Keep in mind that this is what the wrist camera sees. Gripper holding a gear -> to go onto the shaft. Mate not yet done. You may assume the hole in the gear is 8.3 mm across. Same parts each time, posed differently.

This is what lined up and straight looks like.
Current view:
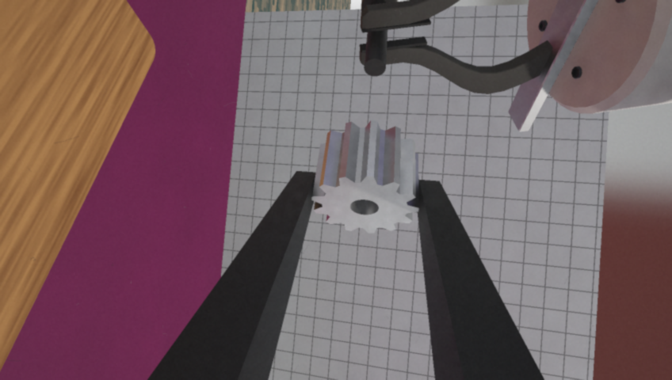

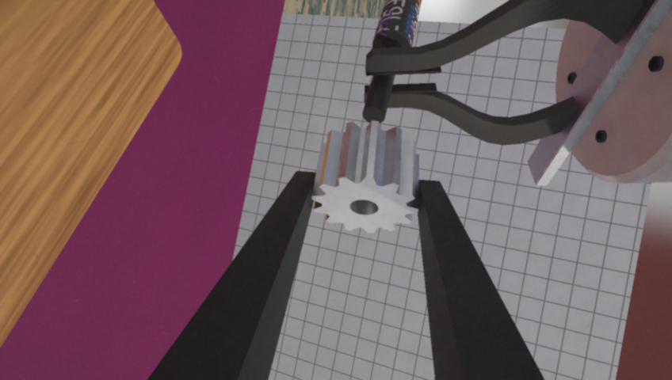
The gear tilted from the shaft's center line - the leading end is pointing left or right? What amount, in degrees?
Left, 6.6°

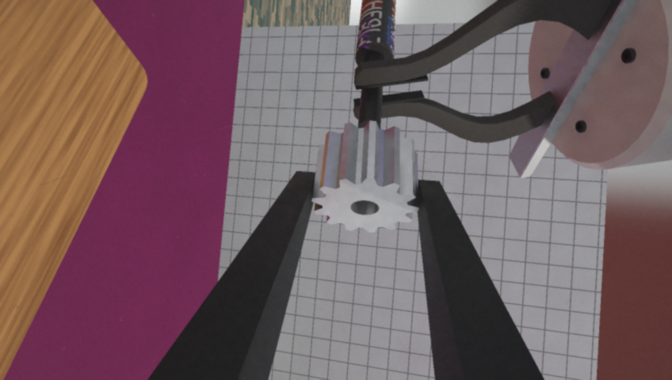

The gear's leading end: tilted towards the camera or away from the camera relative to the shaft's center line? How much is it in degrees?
Towards, 1.6°

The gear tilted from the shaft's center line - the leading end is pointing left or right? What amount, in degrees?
Left, 1.3°

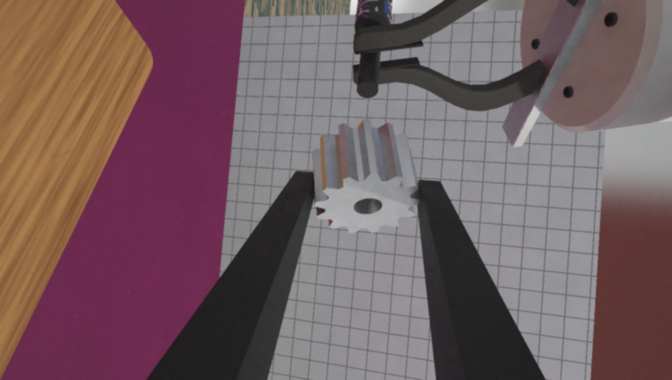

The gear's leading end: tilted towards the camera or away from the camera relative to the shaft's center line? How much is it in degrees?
Away, 2.1°

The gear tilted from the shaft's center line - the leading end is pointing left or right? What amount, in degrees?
Left, 9.2°

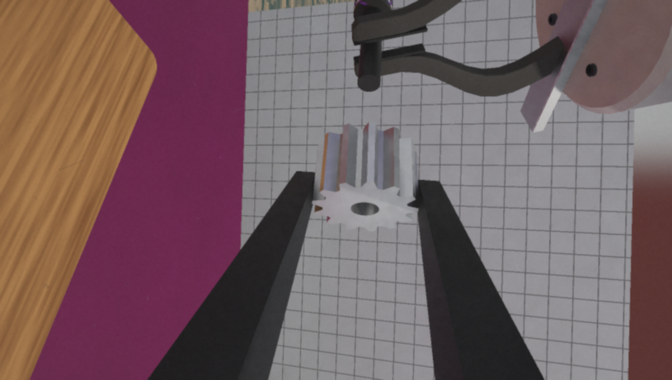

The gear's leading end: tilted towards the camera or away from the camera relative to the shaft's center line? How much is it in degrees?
Towards, 2.2°

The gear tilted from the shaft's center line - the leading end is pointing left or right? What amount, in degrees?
Left, 1.1°

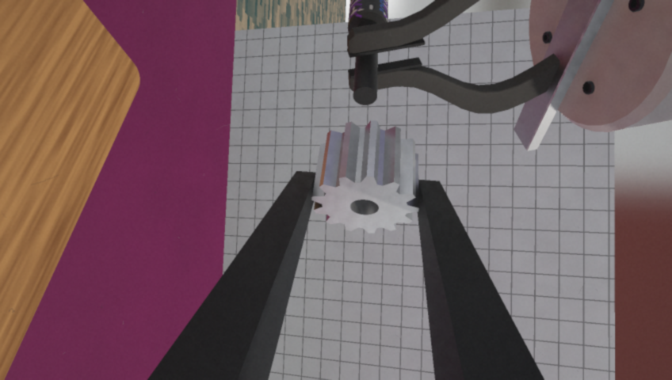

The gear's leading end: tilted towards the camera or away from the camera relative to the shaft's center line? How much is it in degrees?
Towards, 1.0°

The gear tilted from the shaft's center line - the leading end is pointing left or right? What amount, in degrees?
Right, 2.0°

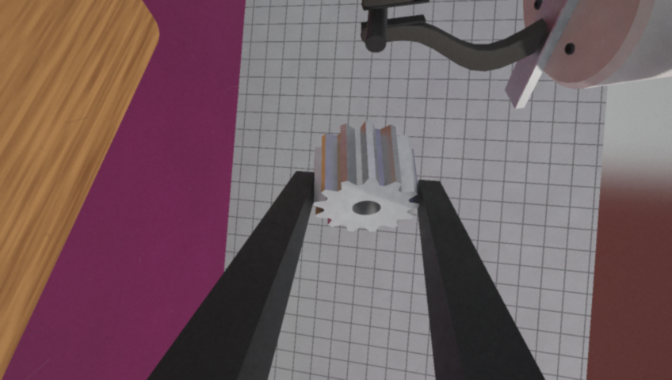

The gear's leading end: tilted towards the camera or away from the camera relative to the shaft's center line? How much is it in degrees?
0.0°

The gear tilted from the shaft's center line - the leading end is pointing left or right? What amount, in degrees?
Left, 5.8°

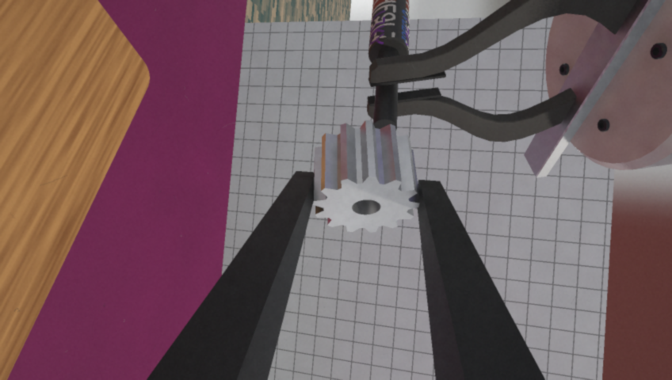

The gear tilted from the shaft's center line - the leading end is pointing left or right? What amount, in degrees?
Left, 6.0°
